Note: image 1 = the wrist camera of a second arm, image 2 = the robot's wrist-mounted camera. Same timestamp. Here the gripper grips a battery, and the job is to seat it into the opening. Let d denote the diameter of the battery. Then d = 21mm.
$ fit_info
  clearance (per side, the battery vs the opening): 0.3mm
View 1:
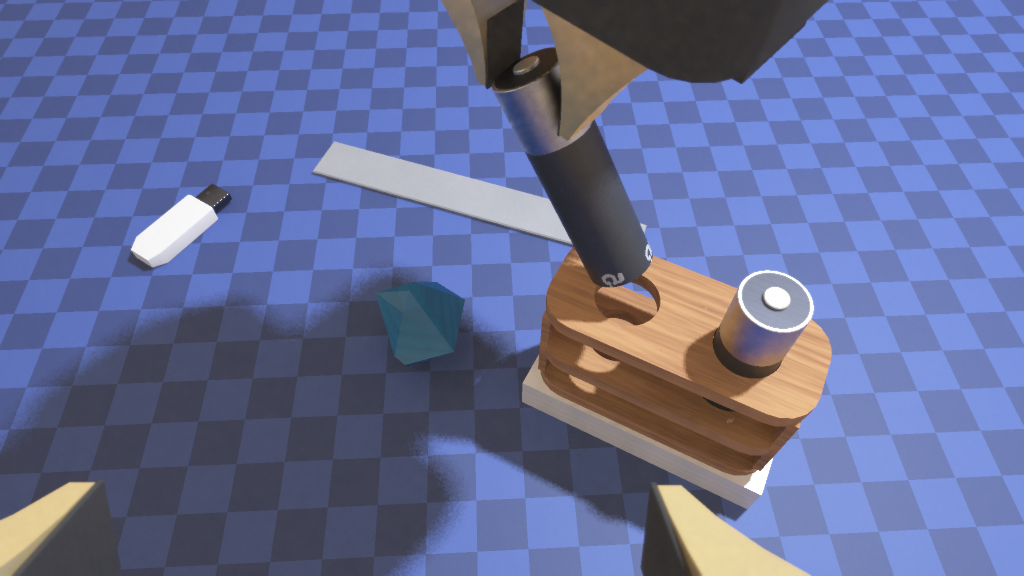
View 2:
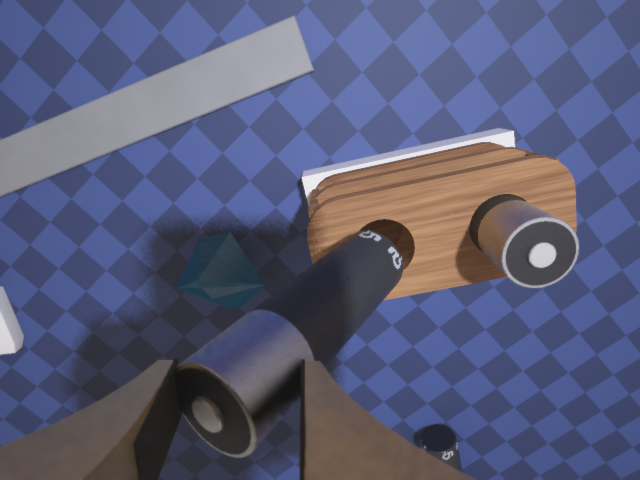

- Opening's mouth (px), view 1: (627, 297)
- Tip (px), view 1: (621, 264)
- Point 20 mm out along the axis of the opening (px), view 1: (637, 260)
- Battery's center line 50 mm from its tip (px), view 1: (558, 132)
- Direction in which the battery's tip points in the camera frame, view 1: [0.44, 0.71, 0.56]
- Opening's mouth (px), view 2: (383, 249)
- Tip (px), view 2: (371, 261)
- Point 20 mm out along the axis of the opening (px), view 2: (391, 272)
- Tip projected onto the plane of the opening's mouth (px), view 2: (368, 247)
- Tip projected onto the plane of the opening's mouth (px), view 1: (615, 288)
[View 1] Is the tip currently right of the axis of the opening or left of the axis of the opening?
Left
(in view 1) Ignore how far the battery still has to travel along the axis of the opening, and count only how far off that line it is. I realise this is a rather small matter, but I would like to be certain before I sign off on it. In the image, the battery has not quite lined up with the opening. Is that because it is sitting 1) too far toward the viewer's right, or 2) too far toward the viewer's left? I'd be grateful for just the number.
2
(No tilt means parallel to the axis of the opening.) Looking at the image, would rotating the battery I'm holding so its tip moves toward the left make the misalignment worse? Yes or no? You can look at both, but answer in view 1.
No
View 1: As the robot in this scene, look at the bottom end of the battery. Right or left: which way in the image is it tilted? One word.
right
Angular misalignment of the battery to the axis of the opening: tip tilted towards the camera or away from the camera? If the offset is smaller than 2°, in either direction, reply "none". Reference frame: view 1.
Towards
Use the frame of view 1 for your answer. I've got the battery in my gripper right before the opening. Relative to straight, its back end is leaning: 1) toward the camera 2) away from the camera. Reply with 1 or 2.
2
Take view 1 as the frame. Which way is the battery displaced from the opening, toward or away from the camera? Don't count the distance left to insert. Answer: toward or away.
away
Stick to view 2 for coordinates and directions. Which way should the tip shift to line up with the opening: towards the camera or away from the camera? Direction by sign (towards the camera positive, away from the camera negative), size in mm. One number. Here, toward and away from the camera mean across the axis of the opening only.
-2
